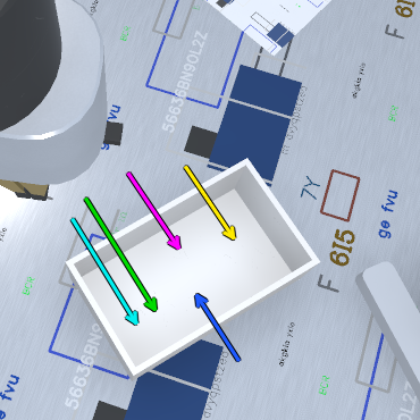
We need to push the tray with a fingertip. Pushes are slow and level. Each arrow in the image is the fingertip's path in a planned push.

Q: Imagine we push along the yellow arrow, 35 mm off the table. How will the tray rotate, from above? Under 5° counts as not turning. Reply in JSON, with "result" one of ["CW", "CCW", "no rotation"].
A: {"result": "CW"}

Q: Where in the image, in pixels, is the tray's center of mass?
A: (188, 272)

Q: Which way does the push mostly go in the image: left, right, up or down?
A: down

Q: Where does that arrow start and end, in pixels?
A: From (186, 167) to (233, 237)
